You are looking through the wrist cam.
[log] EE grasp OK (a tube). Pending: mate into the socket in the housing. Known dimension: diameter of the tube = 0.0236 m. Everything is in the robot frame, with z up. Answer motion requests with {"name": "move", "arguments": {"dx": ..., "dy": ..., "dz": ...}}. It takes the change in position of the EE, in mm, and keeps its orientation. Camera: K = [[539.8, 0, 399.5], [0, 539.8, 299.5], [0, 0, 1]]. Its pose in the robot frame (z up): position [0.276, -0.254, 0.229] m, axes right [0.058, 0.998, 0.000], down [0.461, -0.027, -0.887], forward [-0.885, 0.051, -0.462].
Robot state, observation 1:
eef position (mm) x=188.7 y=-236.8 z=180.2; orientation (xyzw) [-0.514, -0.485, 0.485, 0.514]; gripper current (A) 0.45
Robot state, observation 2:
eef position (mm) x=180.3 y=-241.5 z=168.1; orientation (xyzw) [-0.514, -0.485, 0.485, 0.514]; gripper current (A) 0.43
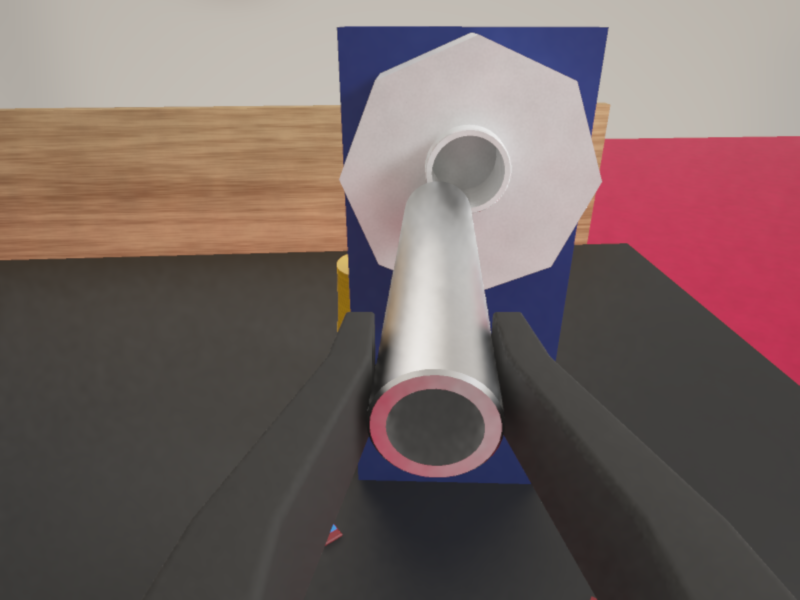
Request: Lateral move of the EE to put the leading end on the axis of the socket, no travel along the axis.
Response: {"name": "move", "arguments": {"dx": 0.9, "dy": 10.2, "dz": 13.8}}
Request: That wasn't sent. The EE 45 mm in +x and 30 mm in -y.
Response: {"name": "move", "arguments": {"dx": 45.0, "dy": -30.0, "dz": 0.0}}
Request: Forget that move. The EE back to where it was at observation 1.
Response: {"name": "move", "arguments": {"dx": 8.4, "dy": 4.7, "dz": 12.1}}
